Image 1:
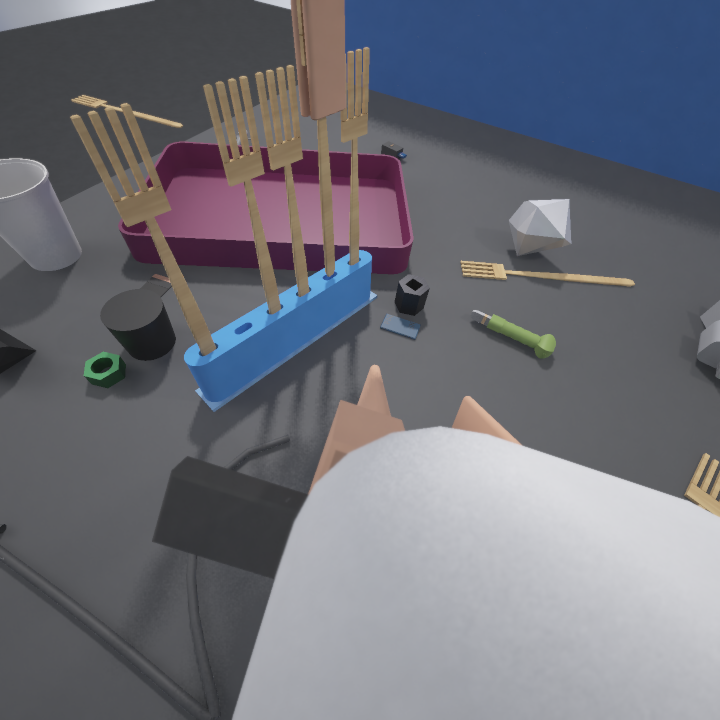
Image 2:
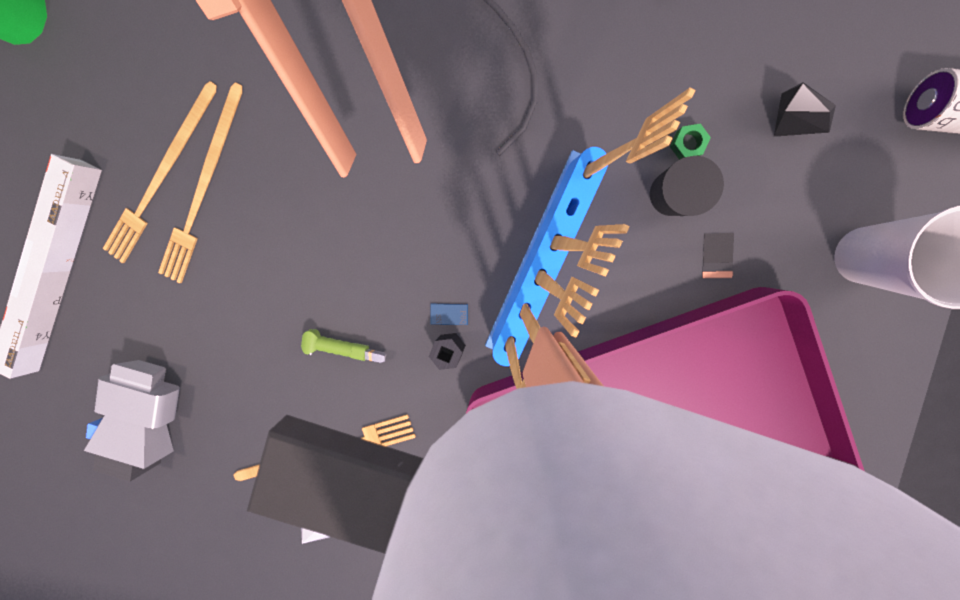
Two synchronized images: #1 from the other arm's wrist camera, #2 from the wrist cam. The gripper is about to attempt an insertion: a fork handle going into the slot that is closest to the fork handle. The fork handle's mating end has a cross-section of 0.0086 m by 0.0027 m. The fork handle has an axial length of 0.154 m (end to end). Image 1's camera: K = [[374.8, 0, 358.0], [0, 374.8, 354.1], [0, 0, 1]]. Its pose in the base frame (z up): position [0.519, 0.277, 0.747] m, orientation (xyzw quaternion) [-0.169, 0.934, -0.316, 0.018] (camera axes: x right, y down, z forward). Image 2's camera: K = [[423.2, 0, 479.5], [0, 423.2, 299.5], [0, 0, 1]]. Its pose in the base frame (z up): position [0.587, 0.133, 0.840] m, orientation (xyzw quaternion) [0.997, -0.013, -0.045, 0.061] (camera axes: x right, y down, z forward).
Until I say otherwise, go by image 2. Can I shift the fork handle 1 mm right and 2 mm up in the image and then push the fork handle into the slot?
No. That move goes the wrong way. Roll the fork handle 4.6° clockwise, as seen from its tail end. Shift the fork handle 1 mm right and 2 mm down in the image. Then slide it straight in.
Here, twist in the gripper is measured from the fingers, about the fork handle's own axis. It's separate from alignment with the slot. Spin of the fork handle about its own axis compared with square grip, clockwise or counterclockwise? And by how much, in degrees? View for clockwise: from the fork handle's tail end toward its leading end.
0.0°
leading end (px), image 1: (330, 274)
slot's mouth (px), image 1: (330, 275)
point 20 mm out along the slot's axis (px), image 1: (328, 250)
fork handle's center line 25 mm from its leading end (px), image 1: (328, 242)
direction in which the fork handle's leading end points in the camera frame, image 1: [-0.01, 0.64, 0.76]
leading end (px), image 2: (523, 308)
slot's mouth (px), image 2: (524, 311)
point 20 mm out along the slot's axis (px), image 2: (528, 317)
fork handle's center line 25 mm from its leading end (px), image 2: (527, 316)
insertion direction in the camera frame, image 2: [0.01, -0.16, 0.99]
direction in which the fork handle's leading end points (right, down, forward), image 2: [0.01, -0.16, 0.99]
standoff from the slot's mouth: 3 mm
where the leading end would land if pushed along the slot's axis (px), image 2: (522, 307)
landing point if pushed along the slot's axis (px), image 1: (330, 278)
